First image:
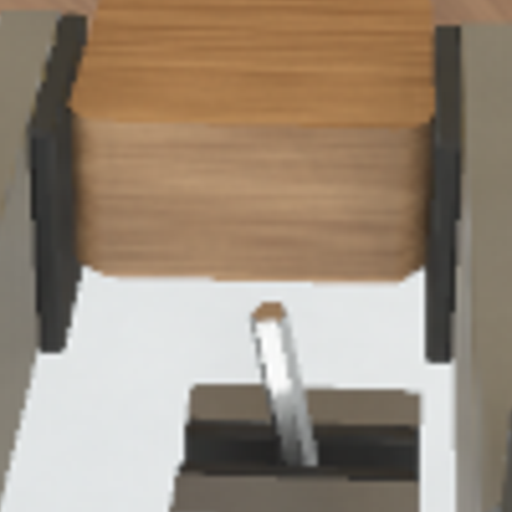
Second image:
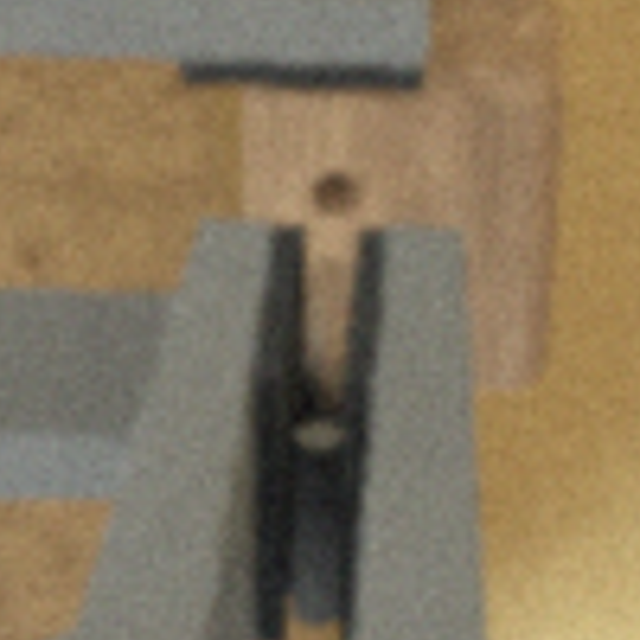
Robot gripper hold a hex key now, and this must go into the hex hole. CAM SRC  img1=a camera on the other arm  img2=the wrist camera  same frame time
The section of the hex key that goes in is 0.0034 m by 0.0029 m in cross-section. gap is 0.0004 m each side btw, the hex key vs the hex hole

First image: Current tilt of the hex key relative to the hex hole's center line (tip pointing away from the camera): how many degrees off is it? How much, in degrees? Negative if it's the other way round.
-2
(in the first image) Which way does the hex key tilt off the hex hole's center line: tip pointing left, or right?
Left
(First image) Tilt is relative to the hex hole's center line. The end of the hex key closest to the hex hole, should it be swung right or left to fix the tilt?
It should be swung right.
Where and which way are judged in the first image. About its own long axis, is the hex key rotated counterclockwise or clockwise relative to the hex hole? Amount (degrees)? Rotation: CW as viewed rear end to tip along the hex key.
Can't tell exactly from this view: probably between 13° clockwise and 21° counterclockwise. A closer look or another angle would help.
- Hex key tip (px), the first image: (267, 311)
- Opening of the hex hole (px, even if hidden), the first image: (302, 245)
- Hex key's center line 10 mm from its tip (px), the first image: (286, 402)
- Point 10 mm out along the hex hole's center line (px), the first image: (300, 342)
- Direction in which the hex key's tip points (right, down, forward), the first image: [-0.13, -0.89, -0.43]
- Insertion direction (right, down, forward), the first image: [0.04, -0.92, -0.40]
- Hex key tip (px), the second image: (329, 274)
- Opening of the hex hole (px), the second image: (335, 194)
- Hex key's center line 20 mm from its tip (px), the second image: (323, 386)
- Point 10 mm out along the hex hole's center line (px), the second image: (327, 263)
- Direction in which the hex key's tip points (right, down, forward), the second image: [-0.03, -0.28, 0.96]
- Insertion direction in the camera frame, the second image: [0.02, -0.43, 0.90]
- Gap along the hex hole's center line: 6.9 mm
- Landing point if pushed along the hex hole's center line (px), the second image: (335, 227)
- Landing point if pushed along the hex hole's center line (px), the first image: (268, 244)
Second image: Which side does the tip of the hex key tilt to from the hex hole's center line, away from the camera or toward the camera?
Away
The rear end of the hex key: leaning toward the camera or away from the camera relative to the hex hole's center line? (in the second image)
Toward
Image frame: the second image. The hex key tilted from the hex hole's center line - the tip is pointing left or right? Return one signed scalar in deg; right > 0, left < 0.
-1
